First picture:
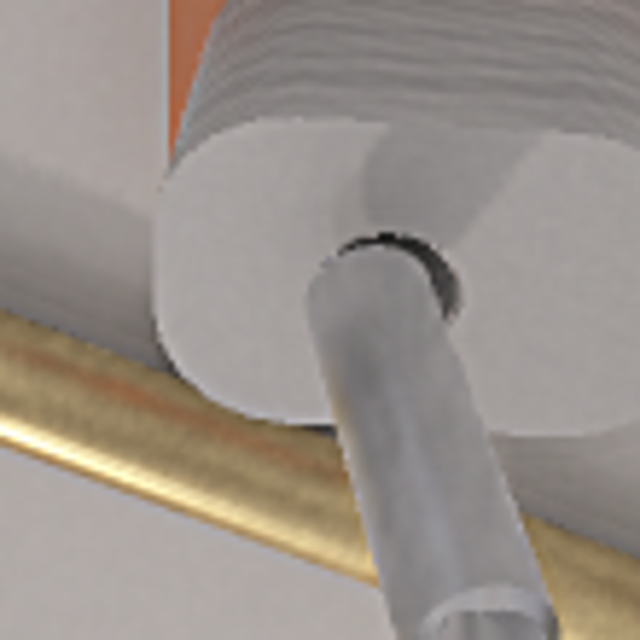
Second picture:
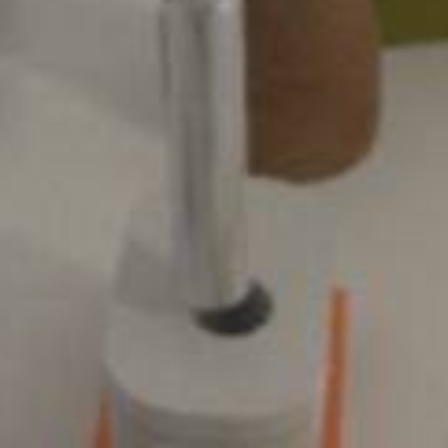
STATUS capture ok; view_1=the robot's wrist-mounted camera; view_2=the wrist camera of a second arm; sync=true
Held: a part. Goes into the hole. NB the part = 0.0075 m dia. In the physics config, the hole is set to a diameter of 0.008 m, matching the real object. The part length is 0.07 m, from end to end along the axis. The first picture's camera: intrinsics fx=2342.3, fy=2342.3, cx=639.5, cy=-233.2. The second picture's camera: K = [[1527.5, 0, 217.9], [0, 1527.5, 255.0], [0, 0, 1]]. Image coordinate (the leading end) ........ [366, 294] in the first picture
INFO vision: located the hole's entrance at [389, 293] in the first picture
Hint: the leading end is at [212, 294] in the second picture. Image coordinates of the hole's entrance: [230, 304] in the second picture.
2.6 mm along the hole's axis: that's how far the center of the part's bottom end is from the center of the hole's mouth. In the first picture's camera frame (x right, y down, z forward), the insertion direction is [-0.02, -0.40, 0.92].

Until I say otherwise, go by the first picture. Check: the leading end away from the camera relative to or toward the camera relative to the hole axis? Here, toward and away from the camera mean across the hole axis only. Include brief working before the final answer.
The first picture: leading end at [366, 294], hole at [389, 293]
The second picture: leading end at [212, 294], hole at [230, 304]
Let g be the gap along the axis, d the offset away from the first picture's camera, and s the offset to the right in the first picture
s ≈ -1.3 mm
In the first picture it looks 0.2 mm out along the axis: 0.59 g + 0.8 d + 0.01 s = 0.2
In the second picture it looks 1.0 mm out along the axis: 0.67 g - 0.11 d + 0.74 s = 1.0
Solving: g = 2.7 mm, d = -1.7 mm
Answer: toward
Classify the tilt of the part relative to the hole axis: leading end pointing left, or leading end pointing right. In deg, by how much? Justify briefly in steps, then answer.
Leading end at [366, 294]
20 mm back along its center line: [436, 509]
If it were straight, that would be at [330, 535]
The difference has a component of 101.8 px right
At about 19.89 px/mm, that's 101.8 / 19.89 = 5.1 mm
Its tail end leans asin(5.1 / 20) = 15° that way, so its leading end points left
Answer: left, 15°
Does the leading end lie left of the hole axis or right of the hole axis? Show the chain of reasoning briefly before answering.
Leading end at [366, 294], hole at [389, 293]
Gap along the axis ≈ 2.6 mm
Pushed straight in, it lands at [370, 267]
Its miss has a component of 22.6 px left
Scale that way ≈ 16.91 px/mm
Offset = 22.6 / 16.91 = 1.3 mm
Answer: left
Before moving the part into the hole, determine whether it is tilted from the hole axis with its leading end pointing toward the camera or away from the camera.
away
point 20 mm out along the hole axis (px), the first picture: [358, 527]
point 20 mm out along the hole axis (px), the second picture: [234, 157]
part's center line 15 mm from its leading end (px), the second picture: [206, 158]
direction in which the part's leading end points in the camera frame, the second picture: [0.03, 0.86, 0.51]
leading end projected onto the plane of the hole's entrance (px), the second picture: [211, 312]
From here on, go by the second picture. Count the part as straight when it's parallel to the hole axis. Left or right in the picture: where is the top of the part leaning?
Left
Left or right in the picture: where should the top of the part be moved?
Right
